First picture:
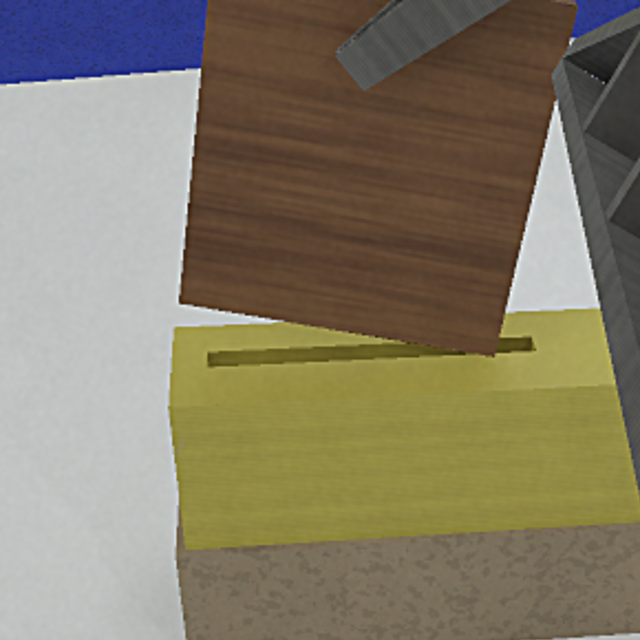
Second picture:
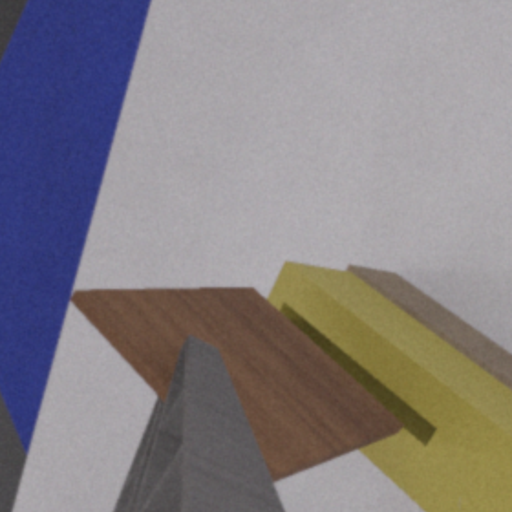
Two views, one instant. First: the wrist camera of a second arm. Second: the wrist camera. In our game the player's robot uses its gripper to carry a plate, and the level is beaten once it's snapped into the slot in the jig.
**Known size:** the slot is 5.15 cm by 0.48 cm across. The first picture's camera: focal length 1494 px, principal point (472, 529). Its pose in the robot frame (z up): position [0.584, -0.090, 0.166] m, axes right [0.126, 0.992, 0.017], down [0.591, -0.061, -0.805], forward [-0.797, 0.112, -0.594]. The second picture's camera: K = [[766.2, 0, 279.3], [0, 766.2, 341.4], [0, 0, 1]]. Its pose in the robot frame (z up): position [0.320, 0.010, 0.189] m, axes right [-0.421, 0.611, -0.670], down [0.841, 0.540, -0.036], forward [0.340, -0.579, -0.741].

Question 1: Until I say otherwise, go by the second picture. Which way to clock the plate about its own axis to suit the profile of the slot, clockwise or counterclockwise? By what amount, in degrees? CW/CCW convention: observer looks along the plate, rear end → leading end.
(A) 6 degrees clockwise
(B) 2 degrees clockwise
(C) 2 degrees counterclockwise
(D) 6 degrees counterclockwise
D
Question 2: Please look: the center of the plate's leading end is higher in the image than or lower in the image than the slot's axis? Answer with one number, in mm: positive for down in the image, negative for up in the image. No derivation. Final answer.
-2.6
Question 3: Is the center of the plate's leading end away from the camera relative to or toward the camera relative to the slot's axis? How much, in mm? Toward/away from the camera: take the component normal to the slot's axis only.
Away, 4.4 mm
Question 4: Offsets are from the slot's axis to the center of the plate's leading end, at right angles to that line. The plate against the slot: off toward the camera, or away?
away
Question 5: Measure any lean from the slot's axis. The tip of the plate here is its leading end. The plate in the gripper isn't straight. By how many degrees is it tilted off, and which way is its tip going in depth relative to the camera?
9°, tip away from the camera
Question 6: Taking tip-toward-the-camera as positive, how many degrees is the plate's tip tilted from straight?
-9 degrees
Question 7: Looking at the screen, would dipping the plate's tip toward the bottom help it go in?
Yes
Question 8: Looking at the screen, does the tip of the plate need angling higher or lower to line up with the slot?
Lower
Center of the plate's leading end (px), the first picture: (339, 327)
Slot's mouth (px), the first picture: (372, 351)
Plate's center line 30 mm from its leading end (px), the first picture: (369, 145)
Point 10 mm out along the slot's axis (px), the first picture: (371, 294)
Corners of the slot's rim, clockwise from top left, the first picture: (207, 352), (531, 336), (536, 351), (206, 367)
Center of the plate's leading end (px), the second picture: (322, 356)
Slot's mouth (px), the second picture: (349, 368)
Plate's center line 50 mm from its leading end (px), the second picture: (175, 380)
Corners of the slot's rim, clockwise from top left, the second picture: (284, 301), (437, 428), (426, 447), (275, 318)
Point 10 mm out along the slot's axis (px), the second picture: (321, 367)
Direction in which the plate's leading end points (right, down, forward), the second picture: [0.55, -0.07, 0.83]
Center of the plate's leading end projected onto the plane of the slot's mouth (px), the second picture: (334, 356)
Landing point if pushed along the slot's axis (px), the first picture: (340, 353)
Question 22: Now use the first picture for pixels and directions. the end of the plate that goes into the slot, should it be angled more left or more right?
right
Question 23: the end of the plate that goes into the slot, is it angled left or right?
left
